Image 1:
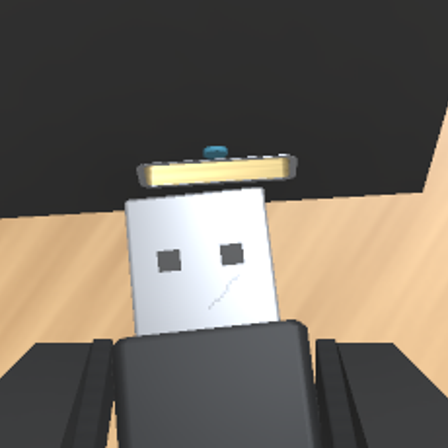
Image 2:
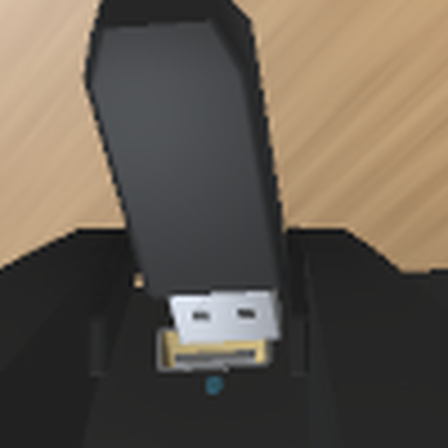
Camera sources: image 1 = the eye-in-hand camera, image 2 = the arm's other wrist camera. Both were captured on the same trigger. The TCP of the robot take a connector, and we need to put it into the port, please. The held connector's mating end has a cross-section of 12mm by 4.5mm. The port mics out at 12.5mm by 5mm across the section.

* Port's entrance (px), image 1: x=217, y=171
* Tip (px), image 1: x=194, y=200
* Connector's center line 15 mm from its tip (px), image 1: x=212, y=375
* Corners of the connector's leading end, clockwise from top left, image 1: x=123, y=199, x=263, y=185, x=261, y=201, x=126, y=215
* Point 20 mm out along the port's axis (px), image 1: x=230, y=408
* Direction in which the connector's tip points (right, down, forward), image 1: [-0.11, -0.89, 0.44]
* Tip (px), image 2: x=230, y=326
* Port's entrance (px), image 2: x=213, y=346
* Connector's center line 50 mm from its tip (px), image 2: x=162, y=22
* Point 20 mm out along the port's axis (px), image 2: x=198, y=246
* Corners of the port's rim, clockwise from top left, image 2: x=162, y=331, x=265, y=325, x=266, y=361, x=161, y=367
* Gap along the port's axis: 2.0 mm
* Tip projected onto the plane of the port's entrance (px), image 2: x=231, y=335
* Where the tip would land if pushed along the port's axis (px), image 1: x=193, y=178
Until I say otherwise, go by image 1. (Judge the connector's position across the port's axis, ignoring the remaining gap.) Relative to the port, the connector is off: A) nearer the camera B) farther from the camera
B
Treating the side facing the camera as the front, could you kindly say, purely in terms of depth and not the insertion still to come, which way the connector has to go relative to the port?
Toward the front
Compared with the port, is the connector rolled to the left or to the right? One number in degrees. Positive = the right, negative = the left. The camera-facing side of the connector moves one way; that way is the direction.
2.0
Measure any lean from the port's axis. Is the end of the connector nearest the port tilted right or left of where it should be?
left
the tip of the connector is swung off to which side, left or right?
left
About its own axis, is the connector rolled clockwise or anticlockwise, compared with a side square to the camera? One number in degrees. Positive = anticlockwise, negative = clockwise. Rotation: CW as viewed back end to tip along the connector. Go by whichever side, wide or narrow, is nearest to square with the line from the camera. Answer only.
-1.2
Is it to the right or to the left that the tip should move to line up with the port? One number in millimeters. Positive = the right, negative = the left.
2.1
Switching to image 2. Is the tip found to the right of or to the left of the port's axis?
Right
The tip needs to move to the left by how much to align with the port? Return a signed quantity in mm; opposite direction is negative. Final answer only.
2.3
